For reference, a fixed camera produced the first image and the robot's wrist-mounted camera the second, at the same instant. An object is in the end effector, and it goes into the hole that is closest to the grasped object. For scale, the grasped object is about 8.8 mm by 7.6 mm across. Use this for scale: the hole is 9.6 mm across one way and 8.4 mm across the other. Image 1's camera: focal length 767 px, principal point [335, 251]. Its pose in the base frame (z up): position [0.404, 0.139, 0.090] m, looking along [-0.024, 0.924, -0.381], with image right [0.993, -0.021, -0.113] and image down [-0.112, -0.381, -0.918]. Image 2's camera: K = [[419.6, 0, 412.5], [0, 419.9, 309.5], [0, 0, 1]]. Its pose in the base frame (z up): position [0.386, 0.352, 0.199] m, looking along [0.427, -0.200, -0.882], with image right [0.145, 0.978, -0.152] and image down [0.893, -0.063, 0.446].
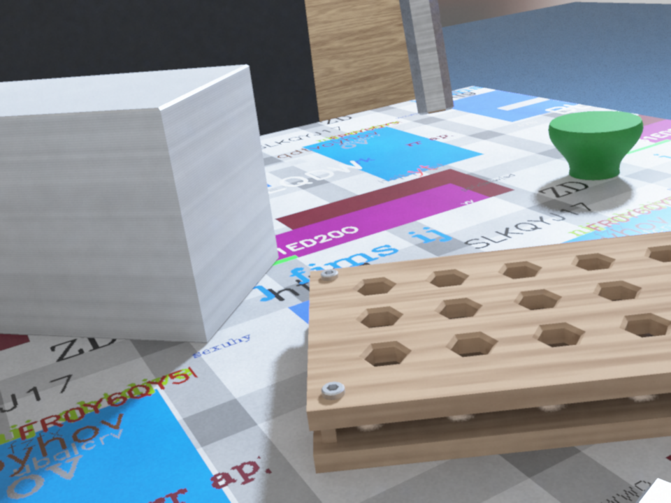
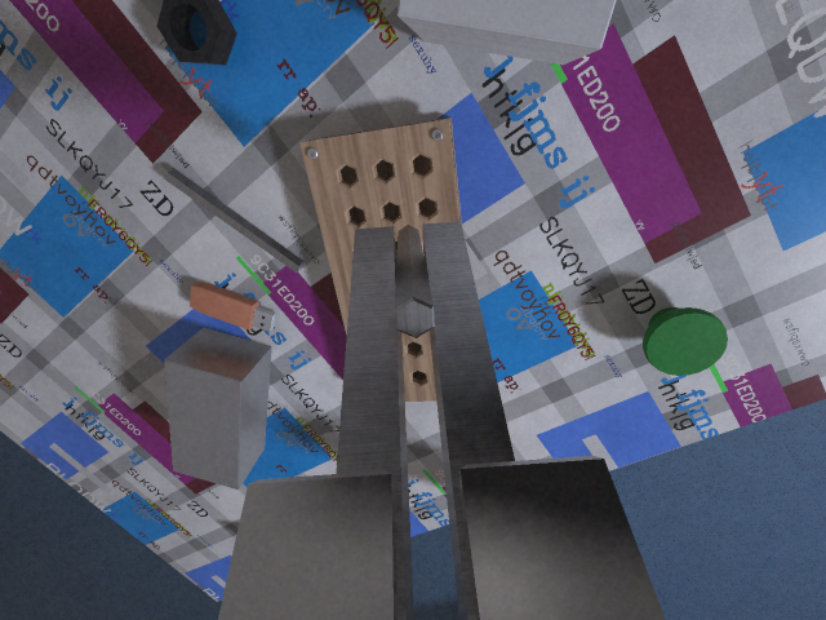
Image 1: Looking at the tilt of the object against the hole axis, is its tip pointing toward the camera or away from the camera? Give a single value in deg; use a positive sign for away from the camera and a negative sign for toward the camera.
-10
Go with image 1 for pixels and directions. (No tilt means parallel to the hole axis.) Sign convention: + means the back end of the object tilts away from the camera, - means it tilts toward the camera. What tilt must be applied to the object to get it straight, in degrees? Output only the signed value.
-10
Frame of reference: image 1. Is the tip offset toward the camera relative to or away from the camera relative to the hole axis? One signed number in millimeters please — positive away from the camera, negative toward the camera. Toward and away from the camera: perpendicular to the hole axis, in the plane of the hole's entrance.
-1.3
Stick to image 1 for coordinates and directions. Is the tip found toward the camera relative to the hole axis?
yes
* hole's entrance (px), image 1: [447, 278]
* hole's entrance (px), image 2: [426, 208]
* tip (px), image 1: [436, 112]
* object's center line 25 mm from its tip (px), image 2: [409, 251]
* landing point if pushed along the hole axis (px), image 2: [423, 208]
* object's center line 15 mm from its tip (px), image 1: [426, 48]
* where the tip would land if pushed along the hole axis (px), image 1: [447, 280]
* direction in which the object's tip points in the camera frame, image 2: [-0.02, -0.36, 0.93]
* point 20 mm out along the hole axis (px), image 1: [442, 206]
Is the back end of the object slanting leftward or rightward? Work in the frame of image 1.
It slants leftward.
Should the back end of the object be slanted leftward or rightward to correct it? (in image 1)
It should be slanted rightward.
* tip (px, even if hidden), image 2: [408, 236]
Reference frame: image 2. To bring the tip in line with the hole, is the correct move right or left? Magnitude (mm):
right, 1.3 mm
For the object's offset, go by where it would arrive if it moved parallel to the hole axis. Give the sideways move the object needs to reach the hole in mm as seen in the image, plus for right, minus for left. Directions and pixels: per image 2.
+1.3 mm
